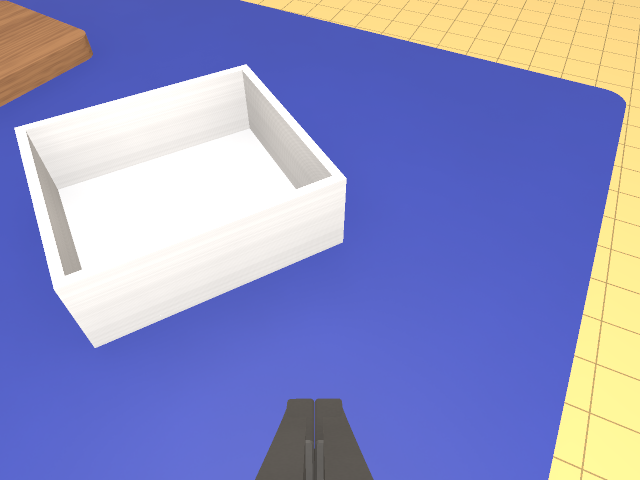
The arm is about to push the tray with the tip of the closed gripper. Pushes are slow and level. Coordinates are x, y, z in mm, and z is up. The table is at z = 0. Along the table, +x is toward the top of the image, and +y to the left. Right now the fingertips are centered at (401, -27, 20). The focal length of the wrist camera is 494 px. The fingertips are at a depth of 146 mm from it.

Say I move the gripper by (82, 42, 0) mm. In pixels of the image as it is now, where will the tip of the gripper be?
(212, 226)

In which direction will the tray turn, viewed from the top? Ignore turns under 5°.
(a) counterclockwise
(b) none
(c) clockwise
b
